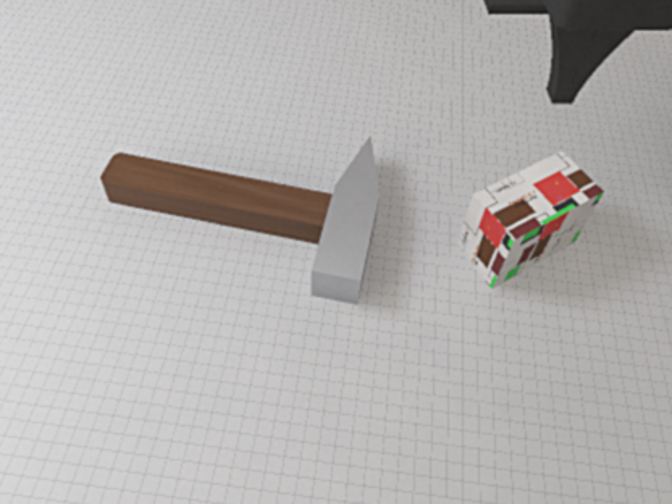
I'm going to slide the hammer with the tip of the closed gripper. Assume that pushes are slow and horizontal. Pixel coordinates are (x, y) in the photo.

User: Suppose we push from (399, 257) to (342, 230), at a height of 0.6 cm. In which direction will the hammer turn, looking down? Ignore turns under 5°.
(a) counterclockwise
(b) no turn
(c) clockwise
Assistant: b

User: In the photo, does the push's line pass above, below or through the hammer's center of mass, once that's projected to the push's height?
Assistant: Through it

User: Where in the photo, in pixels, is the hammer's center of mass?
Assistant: (339, 223)

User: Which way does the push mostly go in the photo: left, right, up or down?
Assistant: left
